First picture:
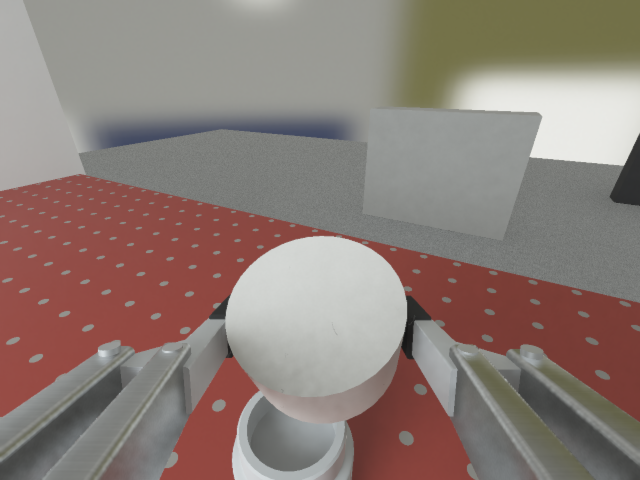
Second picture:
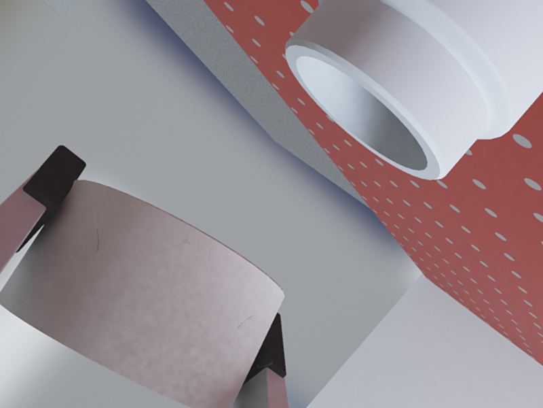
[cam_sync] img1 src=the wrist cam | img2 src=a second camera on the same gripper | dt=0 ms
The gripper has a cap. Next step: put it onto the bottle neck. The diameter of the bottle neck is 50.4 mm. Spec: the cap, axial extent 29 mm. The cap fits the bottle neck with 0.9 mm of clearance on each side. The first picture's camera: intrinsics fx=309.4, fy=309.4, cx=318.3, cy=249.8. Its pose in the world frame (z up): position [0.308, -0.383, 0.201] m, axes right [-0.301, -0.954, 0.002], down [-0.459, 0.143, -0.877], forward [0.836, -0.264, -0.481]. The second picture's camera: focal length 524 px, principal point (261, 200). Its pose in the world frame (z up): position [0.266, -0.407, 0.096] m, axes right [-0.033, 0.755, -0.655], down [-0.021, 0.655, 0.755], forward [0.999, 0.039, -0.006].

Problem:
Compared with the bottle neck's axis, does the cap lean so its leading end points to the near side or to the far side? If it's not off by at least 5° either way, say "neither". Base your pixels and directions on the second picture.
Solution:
Far side

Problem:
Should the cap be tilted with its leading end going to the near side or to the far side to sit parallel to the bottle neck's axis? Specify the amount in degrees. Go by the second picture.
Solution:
17° to the near side

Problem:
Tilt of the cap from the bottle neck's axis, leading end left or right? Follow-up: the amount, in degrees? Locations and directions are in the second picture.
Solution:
12° left

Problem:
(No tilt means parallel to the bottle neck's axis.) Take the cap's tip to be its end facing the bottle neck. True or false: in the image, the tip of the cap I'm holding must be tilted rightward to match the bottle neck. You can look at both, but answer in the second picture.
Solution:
True

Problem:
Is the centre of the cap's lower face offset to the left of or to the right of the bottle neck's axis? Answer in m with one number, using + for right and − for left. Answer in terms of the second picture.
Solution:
-0.0126

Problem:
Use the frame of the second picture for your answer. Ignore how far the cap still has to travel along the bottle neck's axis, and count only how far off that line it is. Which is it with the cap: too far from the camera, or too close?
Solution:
Too close to the camera, 5.9 mm.

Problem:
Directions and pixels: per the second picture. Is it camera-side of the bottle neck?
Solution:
Yes.
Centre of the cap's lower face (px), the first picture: (323, 341)
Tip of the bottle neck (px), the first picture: (292, 422)
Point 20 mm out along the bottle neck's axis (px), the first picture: (290, 393)
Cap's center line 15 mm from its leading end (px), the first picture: (319, 322)
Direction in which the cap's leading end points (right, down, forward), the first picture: [0.11, 0.65, 0.75]
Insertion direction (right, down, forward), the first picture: [0.00, 0.88, 0.48]
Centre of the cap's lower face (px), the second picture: (179, 243)
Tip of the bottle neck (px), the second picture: (359, 115)
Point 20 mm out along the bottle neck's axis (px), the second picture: (306, 176)
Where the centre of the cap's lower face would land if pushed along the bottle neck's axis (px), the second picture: (324, 76)
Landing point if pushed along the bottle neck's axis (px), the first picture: (322, 425)

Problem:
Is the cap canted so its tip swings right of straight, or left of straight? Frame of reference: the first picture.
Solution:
Right

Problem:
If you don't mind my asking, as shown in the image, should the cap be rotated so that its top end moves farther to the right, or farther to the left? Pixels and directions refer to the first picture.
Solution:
Its top end should move 8° farther to the right.
